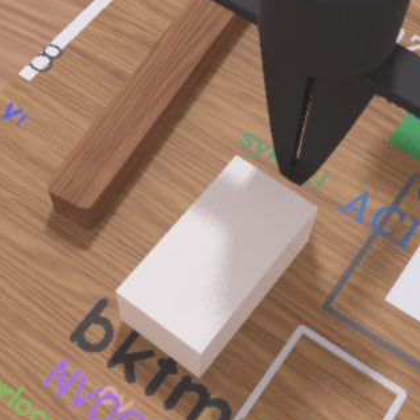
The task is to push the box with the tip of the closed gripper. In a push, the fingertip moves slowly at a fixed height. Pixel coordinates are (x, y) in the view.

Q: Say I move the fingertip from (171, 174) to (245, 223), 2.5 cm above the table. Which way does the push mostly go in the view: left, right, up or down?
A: right

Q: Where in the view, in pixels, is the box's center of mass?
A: (218, 264)

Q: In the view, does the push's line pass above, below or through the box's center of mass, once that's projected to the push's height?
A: Above it

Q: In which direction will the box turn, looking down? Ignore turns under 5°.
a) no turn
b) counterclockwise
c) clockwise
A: c
